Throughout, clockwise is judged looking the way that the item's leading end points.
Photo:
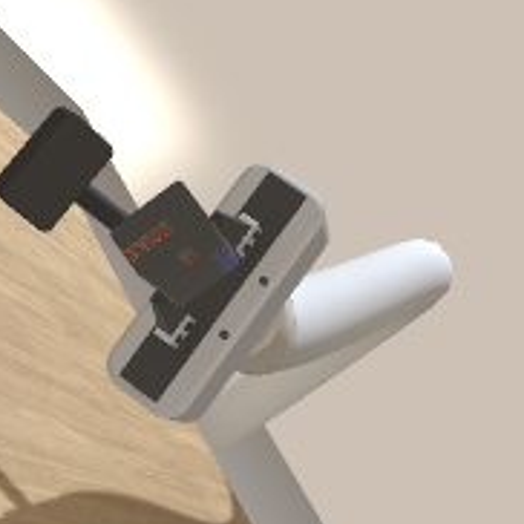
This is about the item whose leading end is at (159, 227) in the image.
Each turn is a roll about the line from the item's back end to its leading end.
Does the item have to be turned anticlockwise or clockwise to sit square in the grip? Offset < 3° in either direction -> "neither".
clockwise
